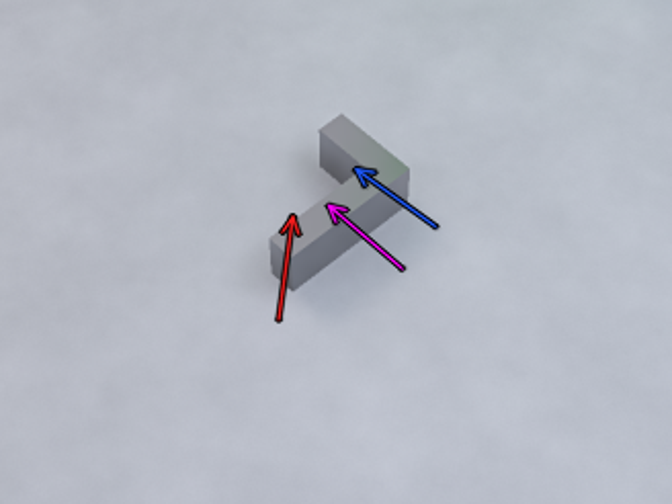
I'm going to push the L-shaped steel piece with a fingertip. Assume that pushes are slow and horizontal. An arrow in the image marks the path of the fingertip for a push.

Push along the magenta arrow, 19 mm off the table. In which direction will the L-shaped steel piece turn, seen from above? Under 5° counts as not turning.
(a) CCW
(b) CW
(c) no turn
b
